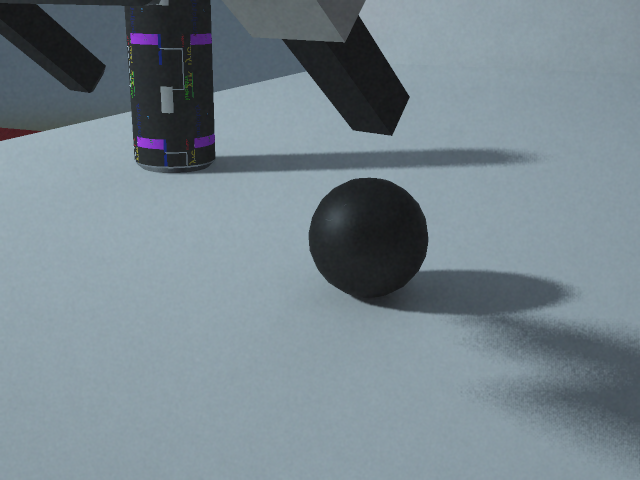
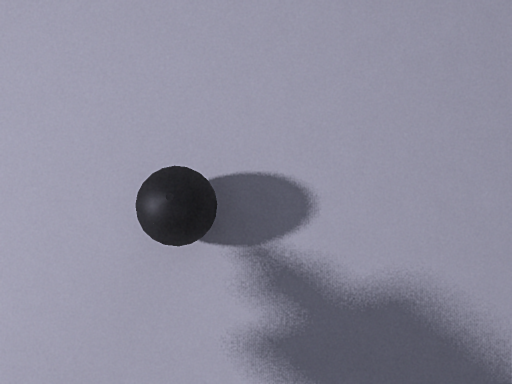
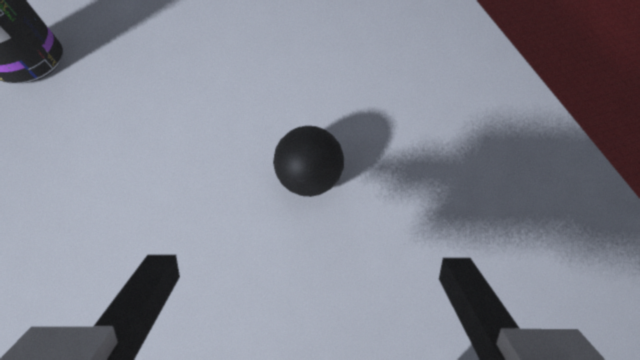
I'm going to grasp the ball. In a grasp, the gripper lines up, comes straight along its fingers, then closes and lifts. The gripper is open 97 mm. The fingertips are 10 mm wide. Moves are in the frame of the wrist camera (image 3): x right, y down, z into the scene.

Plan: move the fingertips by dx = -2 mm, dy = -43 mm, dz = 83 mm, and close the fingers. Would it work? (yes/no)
yes
